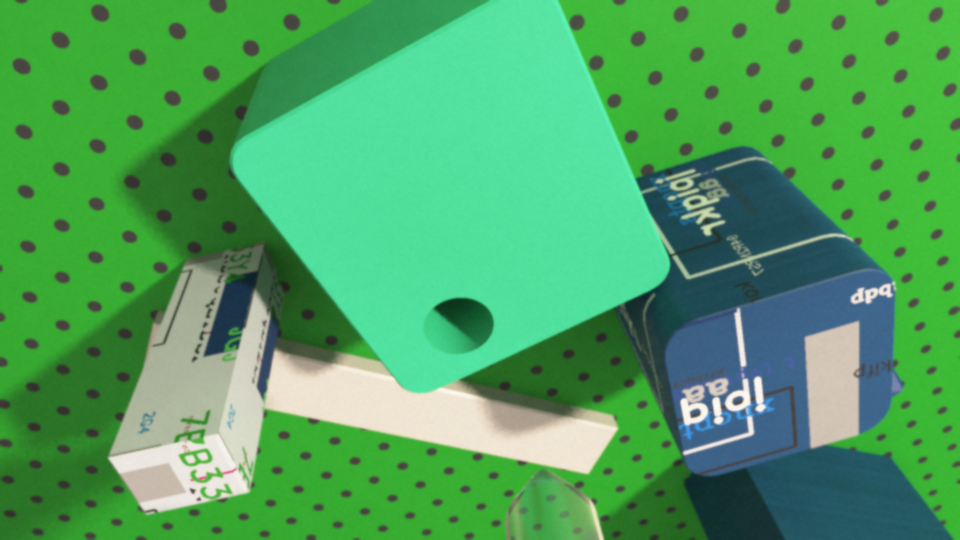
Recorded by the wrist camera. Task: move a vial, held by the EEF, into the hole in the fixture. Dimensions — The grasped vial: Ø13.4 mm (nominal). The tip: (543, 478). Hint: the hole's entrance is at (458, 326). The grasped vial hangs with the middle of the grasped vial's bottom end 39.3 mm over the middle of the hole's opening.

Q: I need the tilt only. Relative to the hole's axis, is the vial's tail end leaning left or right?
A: Left
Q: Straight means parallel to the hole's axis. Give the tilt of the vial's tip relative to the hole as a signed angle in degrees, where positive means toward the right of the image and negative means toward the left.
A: +3°
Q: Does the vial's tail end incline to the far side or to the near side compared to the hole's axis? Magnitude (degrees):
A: 18° to the near side
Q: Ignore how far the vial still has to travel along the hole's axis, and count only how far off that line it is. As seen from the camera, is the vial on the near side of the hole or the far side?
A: far
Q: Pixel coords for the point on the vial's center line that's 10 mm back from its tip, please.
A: (549, 514)
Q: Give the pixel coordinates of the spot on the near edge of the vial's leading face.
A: (542, 469)
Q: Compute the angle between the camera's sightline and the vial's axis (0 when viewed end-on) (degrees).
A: 31
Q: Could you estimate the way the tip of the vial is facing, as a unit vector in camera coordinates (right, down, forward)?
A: [-0.01, -0.27, 0.96]
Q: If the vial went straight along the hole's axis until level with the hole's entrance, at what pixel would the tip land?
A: (507, 330)
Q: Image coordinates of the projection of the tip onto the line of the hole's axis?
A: (482, 476)
